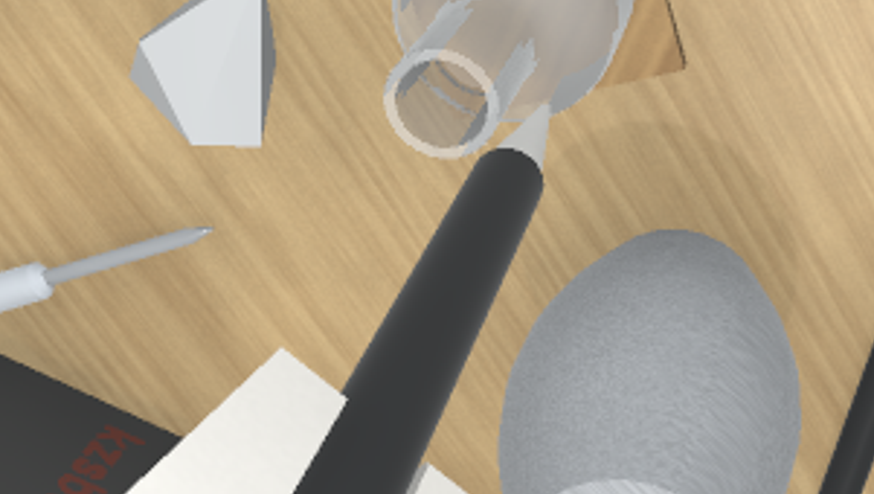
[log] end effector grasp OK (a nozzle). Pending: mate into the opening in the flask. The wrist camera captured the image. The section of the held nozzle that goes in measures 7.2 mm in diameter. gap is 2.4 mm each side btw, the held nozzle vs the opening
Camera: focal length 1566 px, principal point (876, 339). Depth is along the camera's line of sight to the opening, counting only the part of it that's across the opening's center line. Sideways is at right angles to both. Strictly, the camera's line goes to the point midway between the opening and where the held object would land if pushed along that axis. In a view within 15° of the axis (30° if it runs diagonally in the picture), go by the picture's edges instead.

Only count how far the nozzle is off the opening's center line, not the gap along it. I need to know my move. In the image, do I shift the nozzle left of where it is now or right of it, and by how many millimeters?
Left of it, 11.5 mm

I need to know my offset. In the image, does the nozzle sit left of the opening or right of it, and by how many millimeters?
Right of it, 11.5 mm

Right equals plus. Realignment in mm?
-11.5 mm
